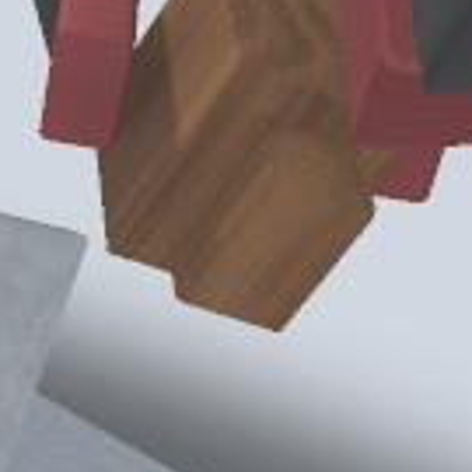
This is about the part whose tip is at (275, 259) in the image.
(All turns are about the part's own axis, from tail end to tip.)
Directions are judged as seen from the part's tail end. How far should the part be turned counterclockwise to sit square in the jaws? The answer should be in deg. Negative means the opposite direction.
-18.9
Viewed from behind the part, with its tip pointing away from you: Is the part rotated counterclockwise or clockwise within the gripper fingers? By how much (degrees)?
Counterclockwise, 18.9 degrees
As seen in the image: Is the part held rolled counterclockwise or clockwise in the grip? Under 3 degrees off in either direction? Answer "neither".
Clockwise
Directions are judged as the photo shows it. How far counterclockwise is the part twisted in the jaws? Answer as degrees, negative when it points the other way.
-18.9
